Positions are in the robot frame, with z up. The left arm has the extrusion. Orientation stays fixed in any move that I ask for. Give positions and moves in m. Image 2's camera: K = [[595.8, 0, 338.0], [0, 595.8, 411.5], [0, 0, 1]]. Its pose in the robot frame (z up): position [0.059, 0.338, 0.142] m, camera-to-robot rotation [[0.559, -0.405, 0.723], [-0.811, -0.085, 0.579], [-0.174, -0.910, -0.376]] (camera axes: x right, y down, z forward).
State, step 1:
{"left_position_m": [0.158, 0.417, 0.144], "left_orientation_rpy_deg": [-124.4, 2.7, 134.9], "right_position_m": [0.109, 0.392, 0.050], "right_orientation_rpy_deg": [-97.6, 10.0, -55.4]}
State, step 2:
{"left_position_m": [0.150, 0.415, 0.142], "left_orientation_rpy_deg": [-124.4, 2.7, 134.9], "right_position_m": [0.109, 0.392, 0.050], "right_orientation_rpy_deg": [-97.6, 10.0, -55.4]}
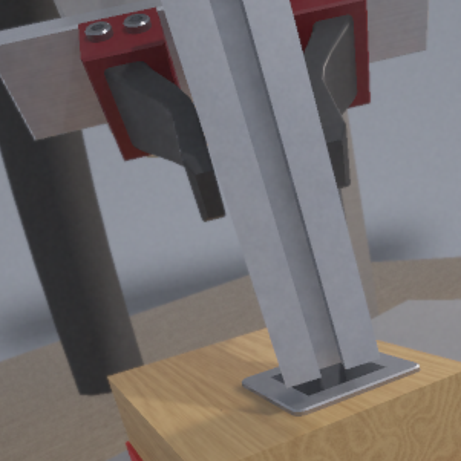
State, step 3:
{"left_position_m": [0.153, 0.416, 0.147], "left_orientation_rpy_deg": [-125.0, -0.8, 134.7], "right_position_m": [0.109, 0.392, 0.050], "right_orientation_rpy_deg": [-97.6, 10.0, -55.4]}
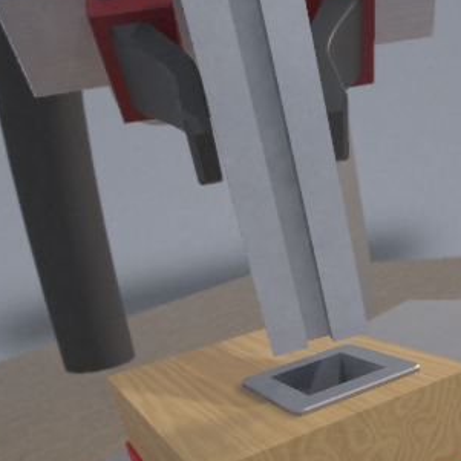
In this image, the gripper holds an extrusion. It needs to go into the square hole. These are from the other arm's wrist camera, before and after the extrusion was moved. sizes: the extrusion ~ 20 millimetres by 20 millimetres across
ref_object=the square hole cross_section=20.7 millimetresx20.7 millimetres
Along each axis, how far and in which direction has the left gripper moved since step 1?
[-0.005, -0.001, 0.003]
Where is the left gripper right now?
[0.153, 0.416, 0.147]
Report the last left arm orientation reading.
[-125.0, -0.8, 134.7]
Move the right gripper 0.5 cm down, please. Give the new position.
[0.109, 0.392, 0.045]
